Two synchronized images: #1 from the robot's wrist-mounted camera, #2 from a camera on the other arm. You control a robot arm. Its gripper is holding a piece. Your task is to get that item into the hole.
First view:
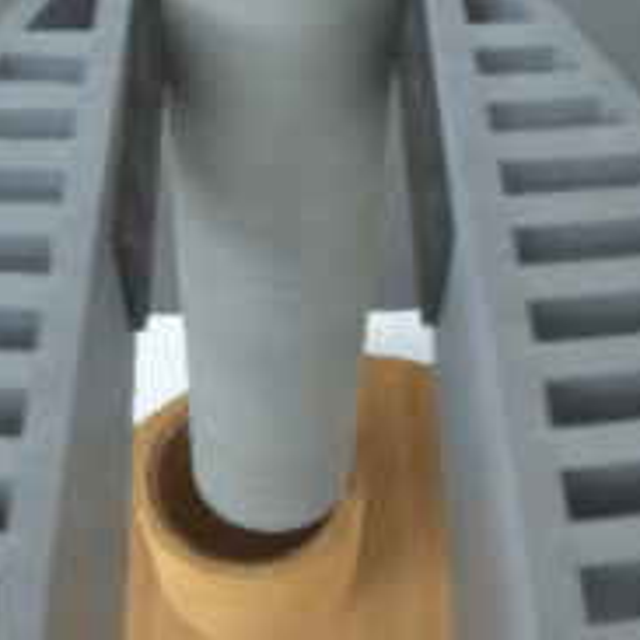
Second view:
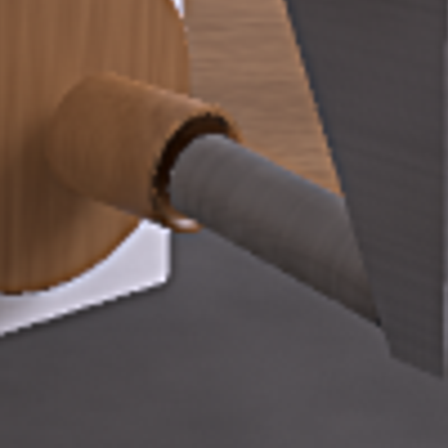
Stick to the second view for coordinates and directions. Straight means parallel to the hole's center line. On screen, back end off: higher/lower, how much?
Lower, 6°
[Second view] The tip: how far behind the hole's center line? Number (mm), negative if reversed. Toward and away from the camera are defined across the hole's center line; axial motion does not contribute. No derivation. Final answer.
-2.8
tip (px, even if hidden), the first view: (272, 467)
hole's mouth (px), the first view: (249, 473)
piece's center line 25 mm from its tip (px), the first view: (274, 352)
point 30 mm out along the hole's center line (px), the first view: (240, 363)
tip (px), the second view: (199, 173)
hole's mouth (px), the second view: (198, 170)
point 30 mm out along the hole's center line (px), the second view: (303, 207)
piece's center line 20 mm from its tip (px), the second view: (266, 209)
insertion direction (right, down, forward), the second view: [-0.77, -0.21, 0.61]
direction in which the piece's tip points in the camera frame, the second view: [-0.74, -0.33, 0.59]
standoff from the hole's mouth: 3.2 mm
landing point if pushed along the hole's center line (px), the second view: (189, 170)
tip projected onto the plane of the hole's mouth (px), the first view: (273, 477)
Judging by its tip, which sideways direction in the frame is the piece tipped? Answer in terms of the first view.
Left
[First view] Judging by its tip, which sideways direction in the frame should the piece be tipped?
Right
